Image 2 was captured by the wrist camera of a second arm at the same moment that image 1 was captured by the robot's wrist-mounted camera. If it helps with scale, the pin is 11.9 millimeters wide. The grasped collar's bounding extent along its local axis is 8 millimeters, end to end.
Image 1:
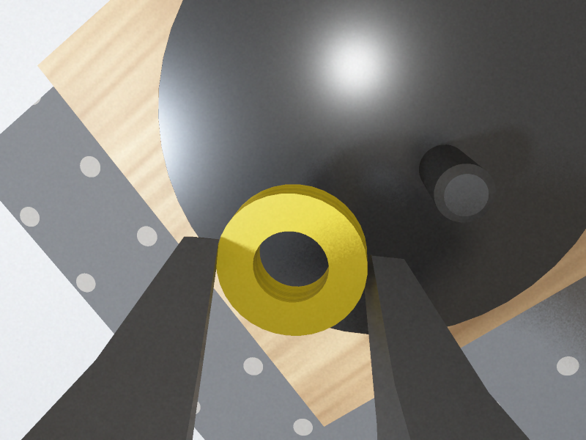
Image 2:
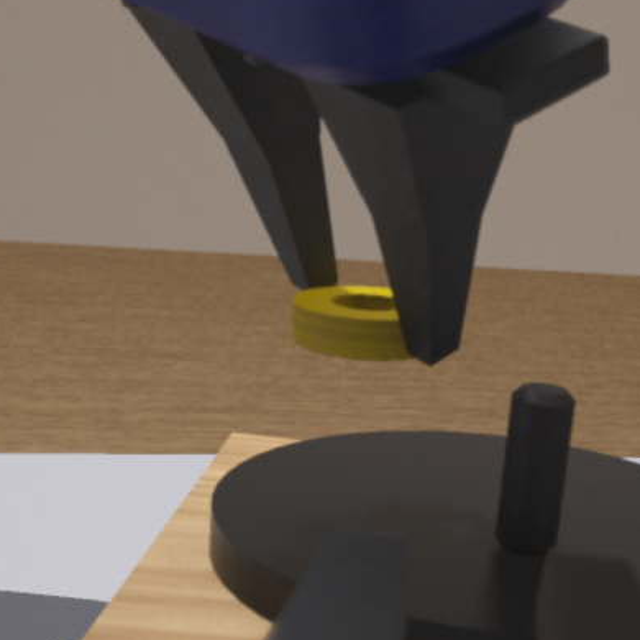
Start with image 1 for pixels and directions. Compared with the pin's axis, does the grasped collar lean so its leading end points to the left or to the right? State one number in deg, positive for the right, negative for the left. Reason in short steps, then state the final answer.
Leading end at (295, 253)
10 mm back along its center line: (289, 272)
If it were straight, that would be at (289, 270)
The difference has a component of 0.9 px to the left
At about 5.32 px/mm, that's 0.9 / 5.32 = 0.2 mm
Its tail end leans asin(0.2 / 10) = 1° that way, so its leading end points to the right
Final answer: 1
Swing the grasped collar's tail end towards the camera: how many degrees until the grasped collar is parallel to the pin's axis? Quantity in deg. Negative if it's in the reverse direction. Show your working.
If it were straight, the grasped collar would be seen about 19° from end-on
It's seen about 22° from end-on
Its tail end leans 22 - 19 = 3° further from the camera, so its leading end points nearer to the camera
Final answer: 3
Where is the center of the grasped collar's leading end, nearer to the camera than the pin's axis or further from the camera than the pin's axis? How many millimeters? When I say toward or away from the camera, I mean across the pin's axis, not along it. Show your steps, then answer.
Image 1: leading end at (295, 253), pin at (466, 195)
Image 2: leading end at (367, 341), pin at (544, 388)
Let g be the gap along the axis, d the offset away from image 1's camera, and s the offset to the right in image 1
s ≈ -35.0 mm
In image 1 it looks -12.1 mm out along the axis: 0.29 g + 0.81 d + 0.51 s = -12.1
In image 2 it looks 4.8 mm out along the axis: 0.97 g - 0.22 d - 0.09 s = 4.8
Solving: g = 3.1 mm, d = 6.0 mm
Final answer: 6.0 mm further
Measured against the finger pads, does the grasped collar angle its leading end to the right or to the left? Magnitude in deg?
10° right
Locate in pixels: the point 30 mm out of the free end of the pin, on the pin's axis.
(505, 240)
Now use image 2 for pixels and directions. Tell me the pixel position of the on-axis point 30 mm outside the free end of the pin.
(565, 224)
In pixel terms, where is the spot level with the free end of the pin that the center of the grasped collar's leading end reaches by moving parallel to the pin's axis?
(366, 356)
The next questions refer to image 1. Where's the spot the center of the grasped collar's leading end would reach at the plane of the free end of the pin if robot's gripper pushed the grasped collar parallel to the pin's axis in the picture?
(296, 249)
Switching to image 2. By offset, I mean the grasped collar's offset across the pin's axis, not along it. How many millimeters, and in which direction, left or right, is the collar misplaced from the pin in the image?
33.8 mm, left
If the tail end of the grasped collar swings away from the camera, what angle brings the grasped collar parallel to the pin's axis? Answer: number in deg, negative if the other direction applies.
1
